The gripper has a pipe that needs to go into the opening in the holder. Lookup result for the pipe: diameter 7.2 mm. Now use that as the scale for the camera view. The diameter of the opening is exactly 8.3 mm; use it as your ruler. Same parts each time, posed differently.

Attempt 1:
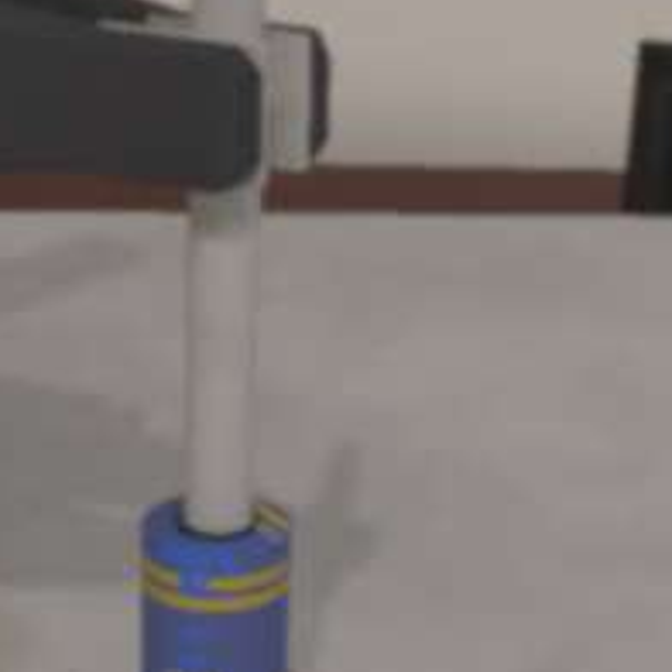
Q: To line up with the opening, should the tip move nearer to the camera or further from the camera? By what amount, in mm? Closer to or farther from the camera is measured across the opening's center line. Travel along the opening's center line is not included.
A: 0 mm
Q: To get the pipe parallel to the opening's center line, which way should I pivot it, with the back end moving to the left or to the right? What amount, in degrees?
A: 0.0°
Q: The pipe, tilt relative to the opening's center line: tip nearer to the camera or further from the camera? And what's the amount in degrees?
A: 0.0°
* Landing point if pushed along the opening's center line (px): [218, 520]

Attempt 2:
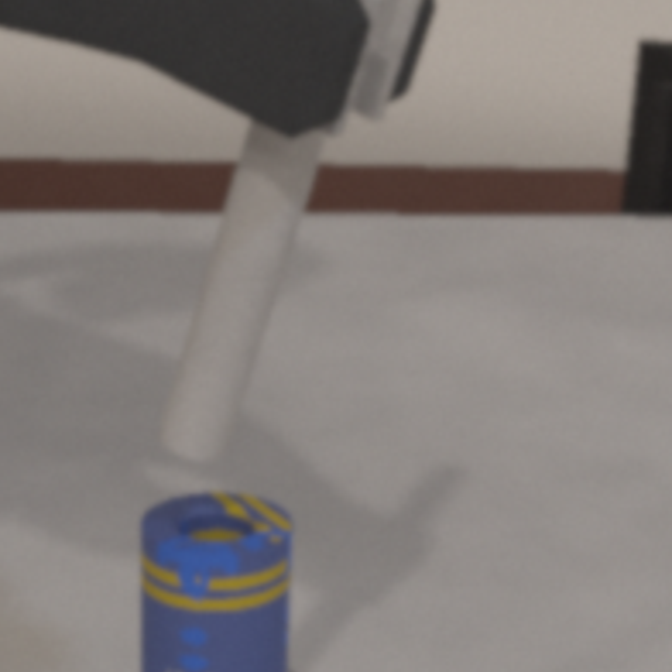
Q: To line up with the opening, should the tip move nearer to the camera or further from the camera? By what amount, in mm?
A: 4 mm further
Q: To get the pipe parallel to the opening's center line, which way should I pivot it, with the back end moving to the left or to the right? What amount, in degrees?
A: 13.7° left
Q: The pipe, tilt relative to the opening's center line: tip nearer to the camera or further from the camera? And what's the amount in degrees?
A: 9.3° further
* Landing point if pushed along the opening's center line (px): [192, 538]

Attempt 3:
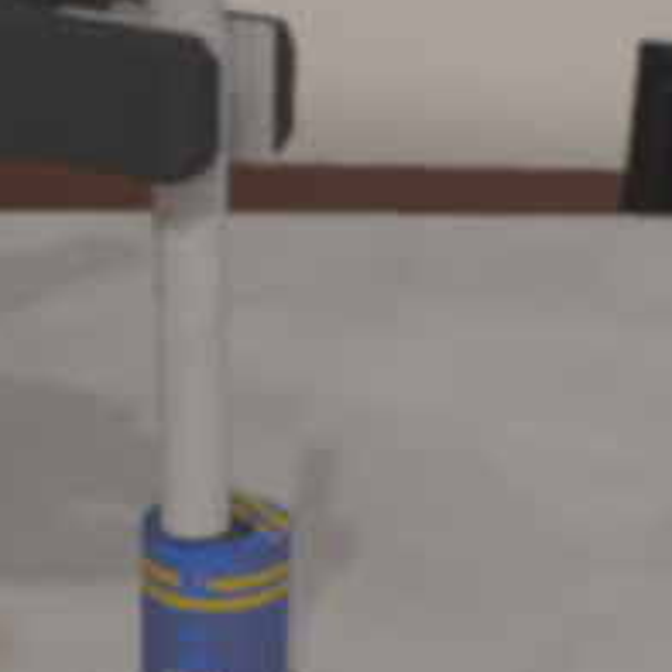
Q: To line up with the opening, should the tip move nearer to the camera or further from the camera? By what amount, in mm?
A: 3 mm further
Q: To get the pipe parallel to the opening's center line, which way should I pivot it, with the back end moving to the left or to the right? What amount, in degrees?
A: 1.6° right
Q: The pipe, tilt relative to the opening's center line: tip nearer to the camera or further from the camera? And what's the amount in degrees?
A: 1.4° nearer
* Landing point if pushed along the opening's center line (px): [195, 532]

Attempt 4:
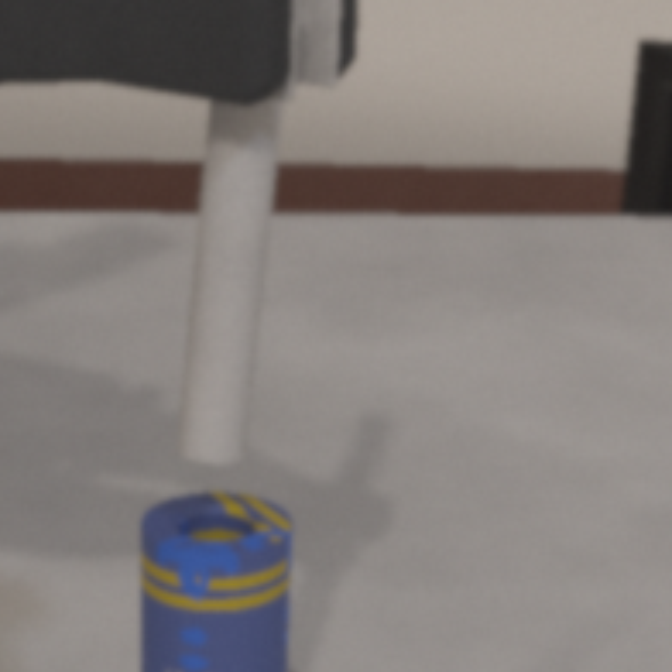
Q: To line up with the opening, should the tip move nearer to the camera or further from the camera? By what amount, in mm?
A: 1 mm further
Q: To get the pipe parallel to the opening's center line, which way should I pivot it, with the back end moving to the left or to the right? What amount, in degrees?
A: 4.6° left
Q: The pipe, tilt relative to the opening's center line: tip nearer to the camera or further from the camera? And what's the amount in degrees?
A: 6.9° nearer
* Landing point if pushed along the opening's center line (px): [210, 527]

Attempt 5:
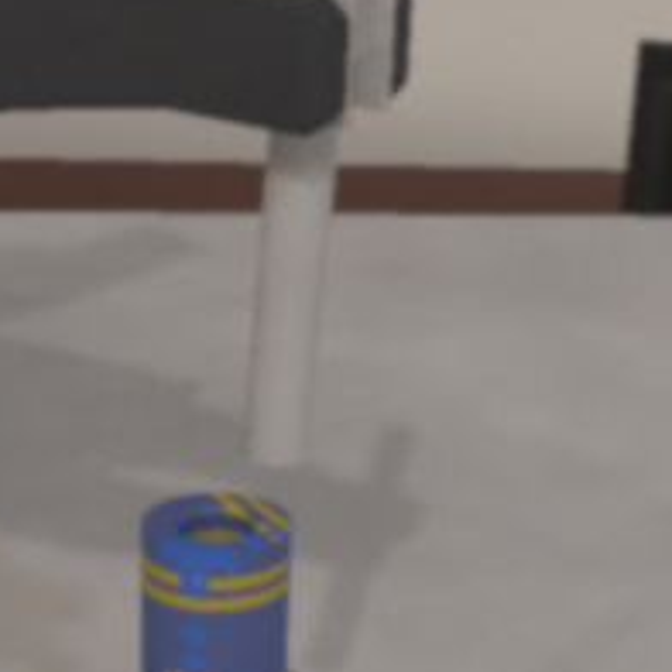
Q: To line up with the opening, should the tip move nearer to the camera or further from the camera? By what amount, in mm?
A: 6 mm nearer
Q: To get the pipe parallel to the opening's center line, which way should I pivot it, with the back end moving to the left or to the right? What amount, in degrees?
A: 3.2° left
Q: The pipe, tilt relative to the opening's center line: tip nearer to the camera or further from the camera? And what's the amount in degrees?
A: 0.9° nearer
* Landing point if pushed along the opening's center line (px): [273, 499]

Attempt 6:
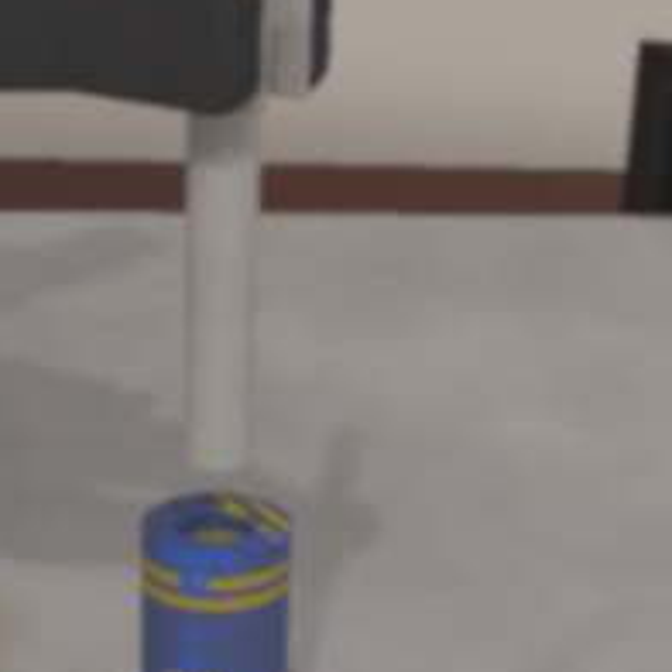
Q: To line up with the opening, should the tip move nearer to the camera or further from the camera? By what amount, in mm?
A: 0 mm
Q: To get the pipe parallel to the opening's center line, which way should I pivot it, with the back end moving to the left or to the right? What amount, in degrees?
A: 0.0°
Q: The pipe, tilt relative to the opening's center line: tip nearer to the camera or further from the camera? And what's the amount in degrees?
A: 0.0°
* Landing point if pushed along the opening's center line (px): [217, 521]

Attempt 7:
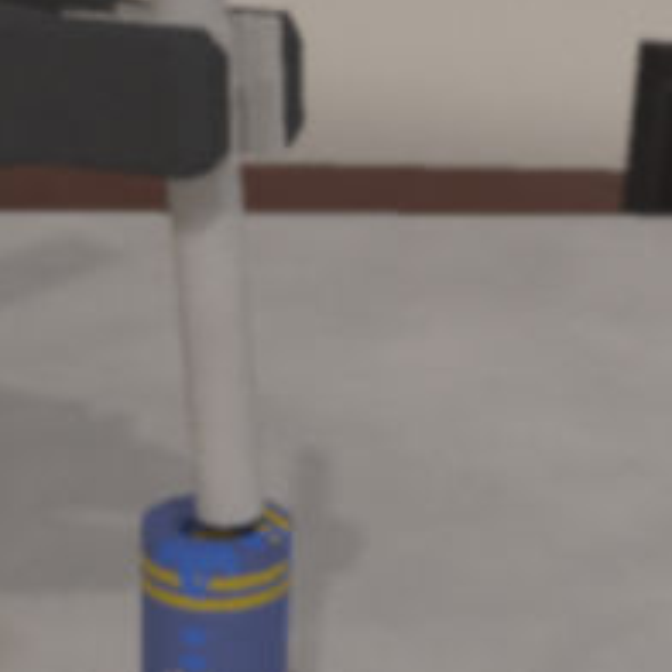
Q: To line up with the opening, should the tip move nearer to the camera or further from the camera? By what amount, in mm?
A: 1 mm further
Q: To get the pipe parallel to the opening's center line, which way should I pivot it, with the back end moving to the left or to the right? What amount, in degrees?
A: 5.1° right
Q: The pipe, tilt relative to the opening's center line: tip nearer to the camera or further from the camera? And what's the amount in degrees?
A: 1.2° further
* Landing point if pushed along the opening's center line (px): [230, 525]
